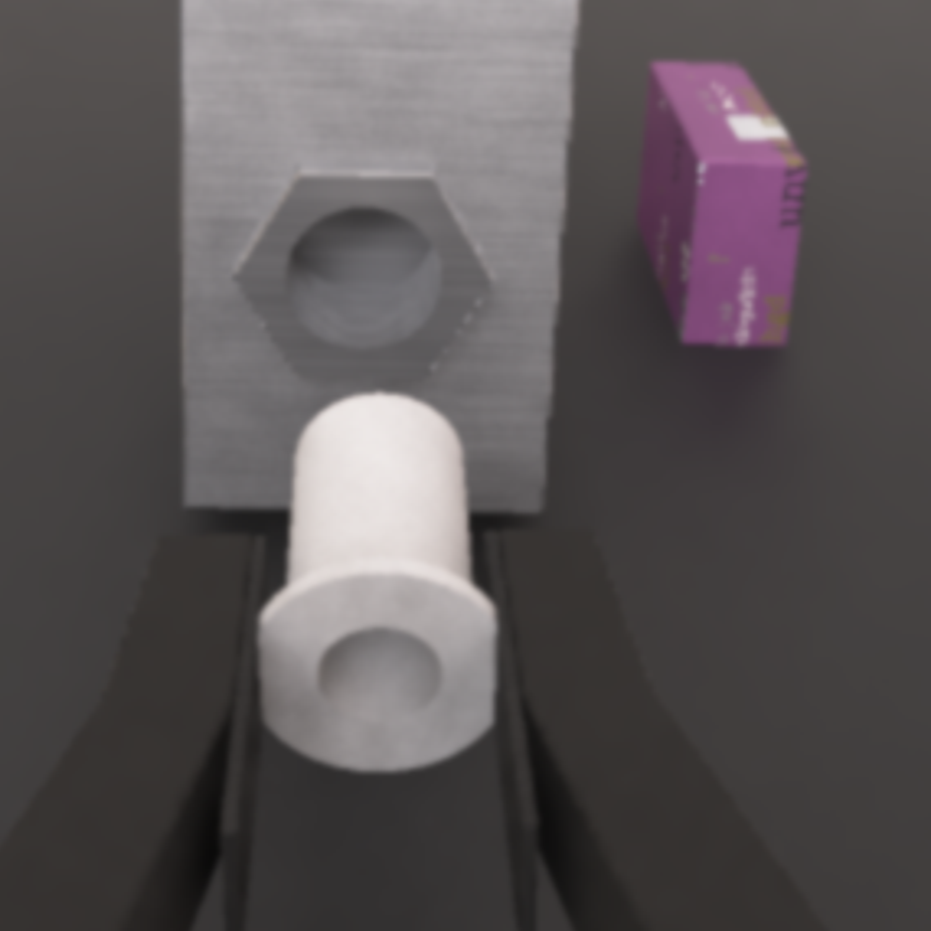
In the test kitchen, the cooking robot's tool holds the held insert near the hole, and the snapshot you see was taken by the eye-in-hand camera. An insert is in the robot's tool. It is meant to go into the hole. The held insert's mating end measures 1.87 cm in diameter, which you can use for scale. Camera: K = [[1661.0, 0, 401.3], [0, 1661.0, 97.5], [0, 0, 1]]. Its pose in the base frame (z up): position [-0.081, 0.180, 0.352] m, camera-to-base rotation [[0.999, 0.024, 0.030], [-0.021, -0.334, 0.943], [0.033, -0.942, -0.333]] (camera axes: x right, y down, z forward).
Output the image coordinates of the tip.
[379, 462]
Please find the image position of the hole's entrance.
[363, 279]
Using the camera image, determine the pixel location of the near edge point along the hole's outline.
[362, 207]
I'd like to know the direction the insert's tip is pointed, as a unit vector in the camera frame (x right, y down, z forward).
[-0.01, -0.44, 0.90]
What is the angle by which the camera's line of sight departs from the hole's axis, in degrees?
25.7°
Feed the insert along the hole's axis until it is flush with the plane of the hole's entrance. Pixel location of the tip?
[376, 297]
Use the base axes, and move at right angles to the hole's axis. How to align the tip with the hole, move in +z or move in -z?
+z
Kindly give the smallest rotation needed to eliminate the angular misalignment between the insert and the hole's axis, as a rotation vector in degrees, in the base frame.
[-7, 0, 0]
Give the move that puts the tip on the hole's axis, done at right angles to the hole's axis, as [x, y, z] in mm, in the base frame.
[-1.9, 0.0, 2.7]
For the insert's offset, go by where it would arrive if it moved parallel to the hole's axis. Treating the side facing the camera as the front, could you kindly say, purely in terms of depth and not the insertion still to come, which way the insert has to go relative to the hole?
Toward the front
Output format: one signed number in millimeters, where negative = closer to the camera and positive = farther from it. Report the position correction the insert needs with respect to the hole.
-2.8
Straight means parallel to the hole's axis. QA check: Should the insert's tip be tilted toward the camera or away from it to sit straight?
The tip should be tilted 6.5° away from the camera.
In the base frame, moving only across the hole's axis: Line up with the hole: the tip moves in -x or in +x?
-x
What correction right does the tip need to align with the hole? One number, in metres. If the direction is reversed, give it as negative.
-0.0018
